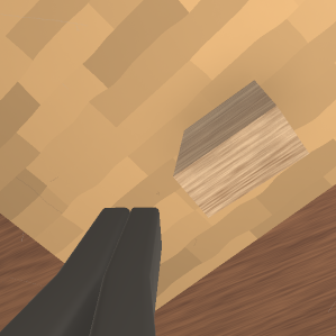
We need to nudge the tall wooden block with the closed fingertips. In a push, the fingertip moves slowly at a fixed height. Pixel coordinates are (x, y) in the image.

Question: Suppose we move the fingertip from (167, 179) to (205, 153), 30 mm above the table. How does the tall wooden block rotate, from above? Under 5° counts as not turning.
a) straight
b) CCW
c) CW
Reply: a
